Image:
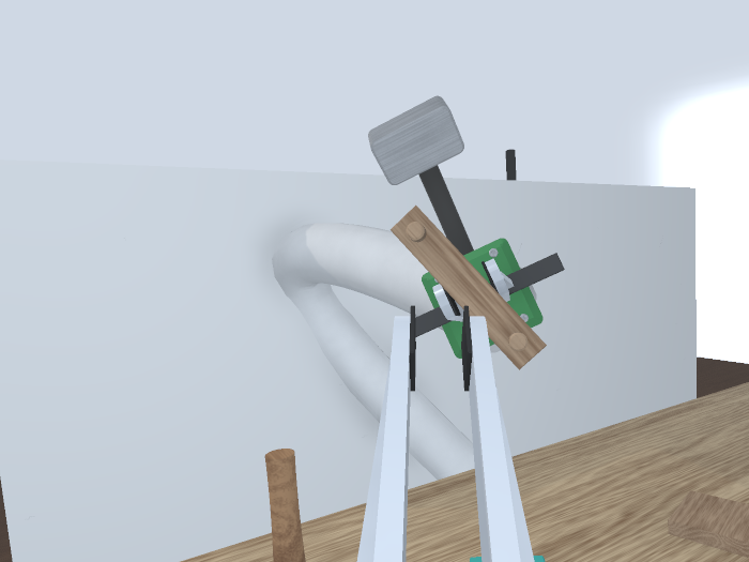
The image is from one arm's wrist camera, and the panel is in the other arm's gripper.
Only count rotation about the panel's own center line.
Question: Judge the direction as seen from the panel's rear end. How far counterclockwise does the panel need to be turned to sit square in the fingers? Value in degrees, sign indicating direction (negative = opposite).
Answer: 18.1
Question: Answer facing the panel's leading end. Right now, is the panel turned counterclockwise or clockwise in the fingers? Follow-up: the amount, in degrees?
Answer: 18.1° counterclockwise
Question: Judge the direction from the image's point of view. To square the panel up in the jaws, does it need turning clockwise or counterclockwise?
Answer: clockwise
